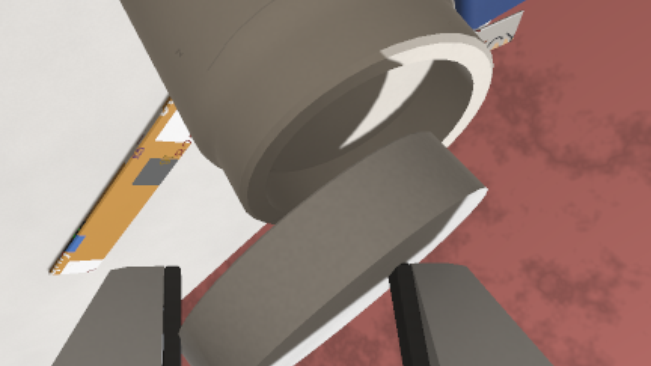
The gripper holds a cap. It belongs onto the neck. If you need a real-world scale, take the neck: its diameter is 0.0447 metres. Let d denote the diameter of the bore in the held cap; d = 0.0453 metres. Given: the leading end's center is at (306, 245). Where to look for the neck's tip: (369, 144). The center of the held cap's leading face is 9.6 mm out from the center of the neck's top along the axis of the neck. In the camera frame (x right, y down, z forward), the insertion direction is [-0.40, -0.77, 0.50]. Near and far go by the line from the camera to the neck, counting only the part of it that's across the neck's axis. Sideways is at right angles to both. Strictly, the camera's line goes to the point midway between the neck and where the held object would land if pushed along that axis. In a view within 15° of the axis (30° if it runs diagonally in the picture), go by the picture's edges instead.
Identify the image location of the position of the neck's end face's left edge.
(254, 215)

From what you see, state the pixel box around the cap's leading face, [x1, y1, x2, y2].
[175, 130, 432, 348]

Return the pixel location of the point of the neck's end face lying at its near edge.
(341, 81)

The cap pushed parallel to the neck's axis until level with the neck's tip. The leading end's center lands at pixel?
(278, 196)

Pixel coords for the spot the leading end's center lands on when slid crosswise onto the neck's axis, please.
(402, 192)

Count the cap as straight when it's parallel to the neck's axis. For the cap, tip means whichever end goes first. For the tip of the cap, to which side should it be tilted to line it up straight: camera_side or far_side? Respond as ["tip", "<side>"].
["tip", "far_side"]
